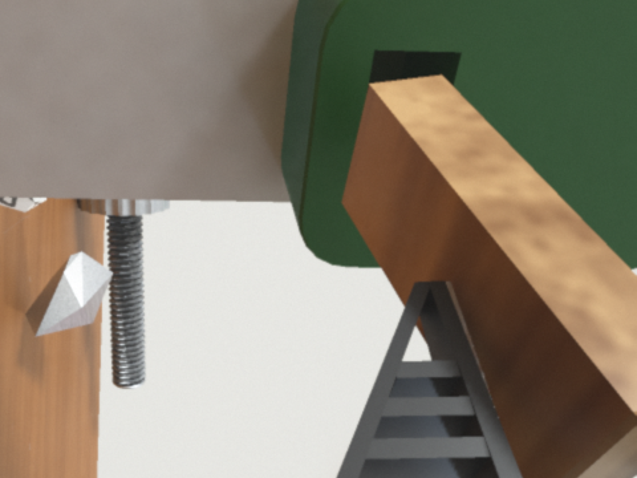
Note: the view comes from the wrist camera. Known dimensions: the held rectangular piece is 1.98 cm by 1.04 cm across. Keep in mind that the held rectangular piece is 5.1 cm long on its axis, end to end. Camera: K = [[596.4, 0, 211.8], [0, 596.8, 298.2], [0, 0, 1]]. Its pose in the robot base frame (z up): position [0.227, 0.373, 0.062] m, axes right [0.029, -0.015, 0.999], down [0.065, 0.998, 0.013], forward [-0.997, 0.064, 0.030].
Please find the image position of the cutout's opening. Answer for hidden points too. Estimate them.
(402, 126)
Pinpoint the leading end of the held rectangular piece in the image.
(386, 141)
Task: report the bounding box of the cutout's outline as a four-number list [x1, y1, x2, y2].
[350, 50, 461, 192]
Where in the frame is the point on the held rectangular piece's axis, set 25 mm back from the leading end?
(477, 262)
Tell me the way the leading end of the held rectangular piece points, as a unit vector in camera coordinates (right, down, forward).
[-0.25, -0.74, 0.63]
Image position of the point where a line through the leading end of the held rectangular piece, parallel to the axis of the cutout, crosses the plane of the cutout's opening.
(369, 119)
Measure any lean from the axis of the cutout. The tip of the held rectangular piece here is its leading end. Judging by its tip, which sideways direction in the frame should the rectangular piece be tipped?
Right
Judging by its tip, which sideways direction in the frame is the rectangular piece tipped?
Left
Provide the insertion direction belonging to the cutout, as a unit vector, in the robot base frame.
[-0.86, -0.51, 0.00]
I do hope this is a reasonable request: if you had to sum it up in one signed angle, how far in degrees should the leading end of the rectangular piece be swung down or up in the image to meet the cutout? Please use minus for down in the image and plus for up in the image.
-15°
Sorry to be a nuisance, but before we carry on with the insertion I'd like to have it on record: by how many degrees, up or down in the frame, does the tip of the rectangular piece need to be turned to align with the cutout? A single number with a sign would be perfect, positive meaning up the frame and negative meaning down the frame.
-15°
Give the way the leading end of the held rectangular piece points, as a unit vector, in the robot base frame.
[-0.68, -0.69, -0.24]
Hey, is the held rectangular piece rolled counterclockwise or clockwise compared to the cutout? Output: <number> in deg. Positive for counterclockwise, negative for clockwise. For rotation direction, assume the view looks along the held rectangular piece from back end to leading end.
3
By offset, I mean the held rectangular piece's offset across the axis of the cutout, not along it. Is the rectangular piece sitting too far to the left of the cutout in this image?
Yes
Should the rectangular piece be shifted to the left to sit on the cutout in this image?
No
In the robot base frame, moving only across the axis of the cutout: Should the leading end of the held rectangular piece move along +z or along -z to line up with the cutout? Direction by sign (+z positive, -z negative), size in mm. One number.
5.4
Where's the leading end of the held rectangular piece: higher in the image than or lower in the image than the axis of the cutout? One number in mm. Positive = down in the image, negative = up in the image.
-1.1
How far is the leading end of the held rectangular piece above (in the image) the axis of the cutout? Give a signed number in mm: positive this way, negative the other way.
1.1
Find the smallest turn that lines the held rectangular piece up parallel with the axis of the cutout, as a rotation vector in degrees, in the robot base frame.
[-7, 12, -14]
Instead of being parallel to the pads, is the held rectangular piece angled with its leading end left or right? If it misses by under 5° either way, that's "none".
left
